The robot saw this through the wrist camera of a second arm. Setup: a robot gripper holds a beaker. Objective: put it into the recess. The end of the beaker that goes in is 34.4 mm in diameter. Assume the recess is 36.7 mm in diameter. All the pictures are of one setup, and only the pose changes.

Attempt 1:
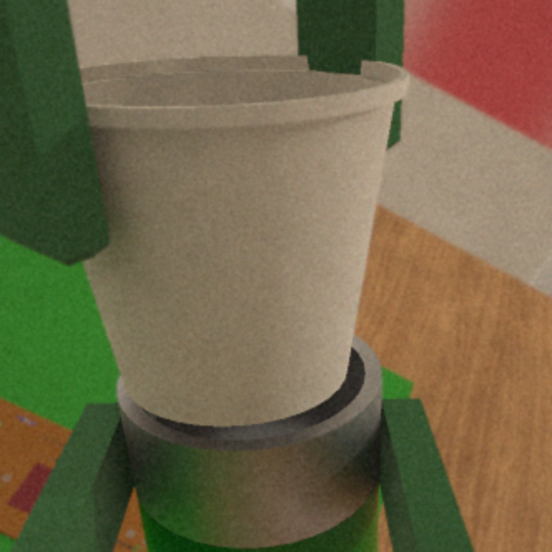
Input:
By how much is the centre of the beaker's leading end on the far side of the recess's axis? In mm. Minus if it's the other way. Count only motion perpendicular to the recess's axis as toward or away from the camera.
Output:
-2

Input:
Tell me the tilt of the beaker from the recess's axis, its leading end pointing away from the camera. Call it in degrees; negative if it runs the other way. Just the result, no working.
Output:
-3.1

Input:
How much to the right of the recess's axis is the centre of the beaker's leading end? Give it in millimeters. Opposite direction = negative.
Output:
-2

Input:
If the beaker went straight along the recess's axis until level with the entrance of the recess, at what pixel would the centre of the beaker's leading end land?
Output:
(237, 379)

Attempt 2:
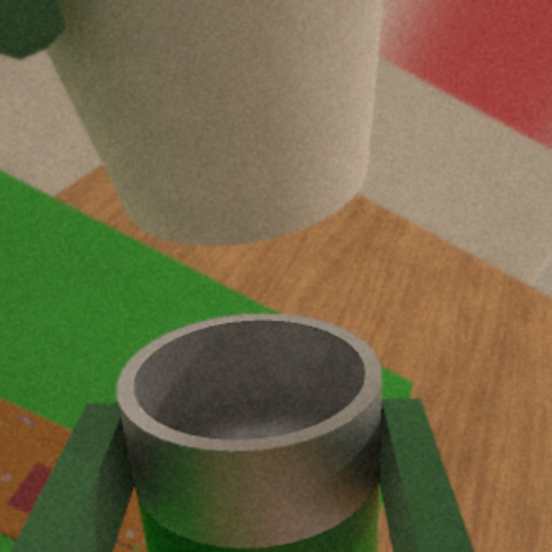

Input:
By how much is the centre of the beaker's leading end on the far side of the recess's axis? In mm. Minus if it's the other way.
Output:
2

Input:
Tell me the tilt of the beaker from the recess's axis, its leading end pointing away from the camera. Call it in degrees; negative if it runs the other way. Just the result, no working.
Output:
10.5

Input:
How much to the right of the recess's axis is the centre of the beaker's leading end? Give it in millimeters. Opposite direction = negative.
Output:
2

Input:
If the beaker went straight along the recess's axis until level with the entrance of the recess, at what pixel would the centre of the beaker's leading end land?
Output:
(259, 365)

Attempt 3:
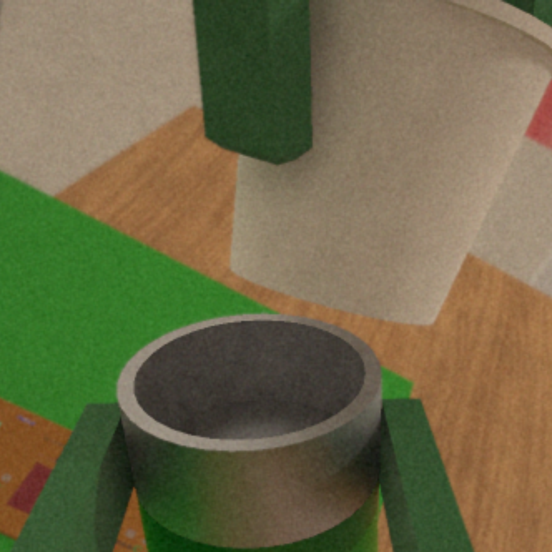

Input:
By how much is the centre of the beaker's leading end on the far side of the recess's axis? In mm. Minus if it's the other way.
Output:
10

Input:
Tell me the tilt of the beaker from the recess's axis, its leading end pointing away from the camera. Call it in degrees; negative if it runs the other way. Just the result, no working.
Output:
-17.1

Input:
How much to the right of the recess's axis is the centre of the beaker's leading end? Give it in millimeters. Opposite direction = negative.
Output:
14

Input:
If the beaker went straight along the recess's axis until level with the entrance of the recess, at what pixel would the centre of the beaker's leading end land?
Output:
(333, 339)

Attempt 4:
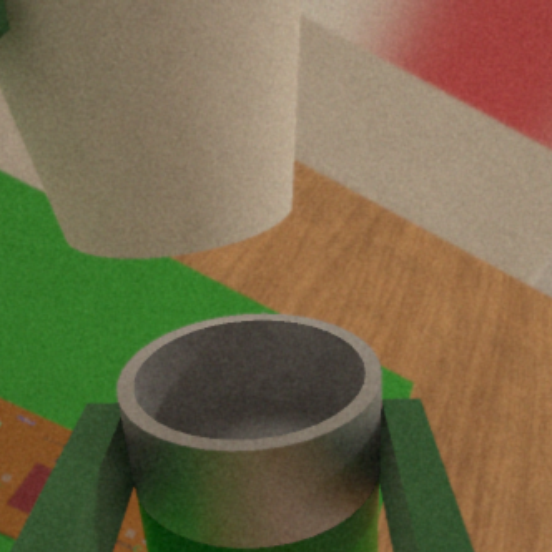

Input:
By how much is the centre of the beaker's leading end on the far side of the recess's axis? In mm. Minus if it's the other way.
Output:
10

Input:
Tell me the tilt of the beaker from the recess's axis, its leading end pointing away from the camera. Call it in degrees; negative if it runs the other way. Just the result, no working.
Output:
-1.8

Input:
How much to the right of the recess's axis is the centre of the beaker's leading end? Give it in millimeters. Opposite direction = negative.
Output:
-8

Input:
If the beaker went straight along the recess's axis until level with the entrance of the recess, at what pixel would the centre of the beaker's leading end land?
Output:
(196, 349)

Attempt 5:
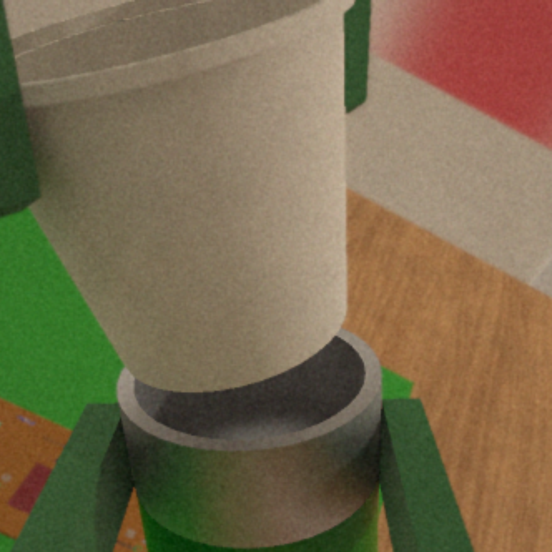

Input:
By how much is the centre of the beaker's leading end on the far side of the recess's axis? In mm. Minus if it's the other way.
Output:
-2

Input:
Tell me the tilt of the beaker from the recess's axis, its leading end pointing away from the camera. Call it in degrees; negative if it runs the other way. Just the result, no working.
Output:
1.9

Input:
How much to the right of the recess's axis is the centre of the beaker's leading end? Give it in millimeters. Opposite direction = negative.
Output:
-2

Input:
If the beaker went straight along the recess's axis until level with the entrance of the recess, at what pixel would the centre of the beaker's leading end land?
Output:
(238, 378)

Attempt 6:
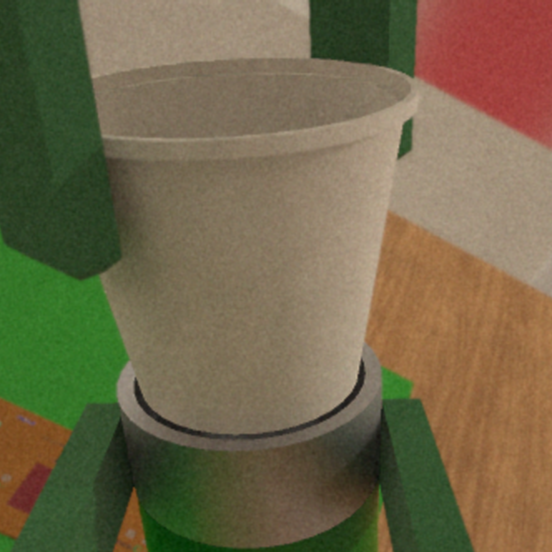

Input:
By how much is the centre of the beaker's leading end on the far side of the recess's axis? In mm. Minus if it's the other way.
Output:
0

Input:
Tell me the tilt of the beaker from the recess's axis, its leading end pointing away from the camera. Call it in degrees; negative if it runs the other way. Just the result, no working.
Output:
0.0

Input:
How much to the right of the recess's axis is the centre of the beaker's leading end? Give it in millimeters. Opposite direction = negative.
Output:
0

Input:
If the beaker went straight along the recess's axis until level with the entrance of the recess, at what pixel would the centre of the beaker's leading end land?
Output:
(249, 372)

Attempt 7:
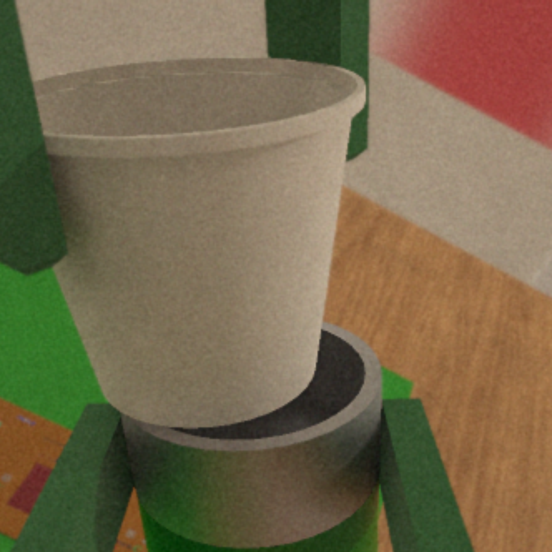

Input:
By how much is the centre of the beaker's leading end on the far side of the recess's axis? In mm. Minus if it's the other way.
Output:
3

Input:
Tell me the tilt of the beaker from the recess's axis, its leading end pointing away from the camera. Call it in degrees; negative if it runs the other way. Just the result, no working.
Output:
0.0

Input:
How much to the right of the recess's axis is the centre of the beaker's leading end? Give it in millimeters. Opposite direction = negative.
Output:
-6

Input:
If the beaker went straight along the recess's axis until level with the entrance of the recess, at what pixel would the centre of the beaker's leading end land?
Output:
(209, 367)

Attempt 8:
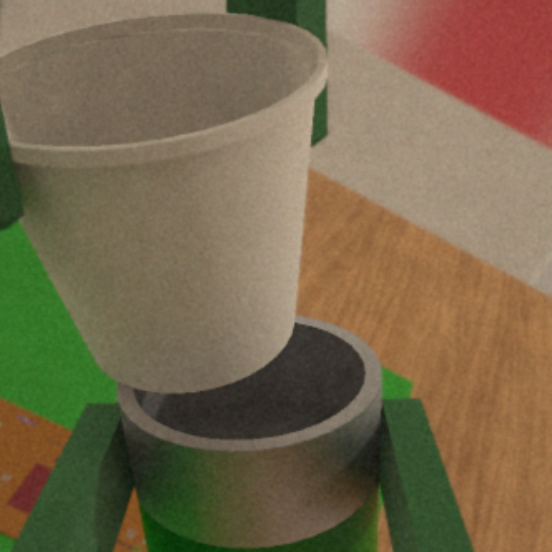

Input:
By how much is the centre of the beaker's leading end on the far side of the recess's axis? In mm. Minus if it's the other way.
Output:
12

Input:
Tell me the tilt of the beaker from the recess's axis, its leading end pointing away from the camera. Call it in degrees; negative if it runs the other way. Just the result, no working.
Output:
8.8

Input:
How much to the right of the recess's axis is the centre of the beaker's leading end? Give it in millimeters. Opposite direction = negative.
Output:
-8

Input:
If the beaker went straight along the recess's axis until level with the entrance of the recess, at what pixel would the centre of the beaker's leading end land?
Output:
(195, 341)
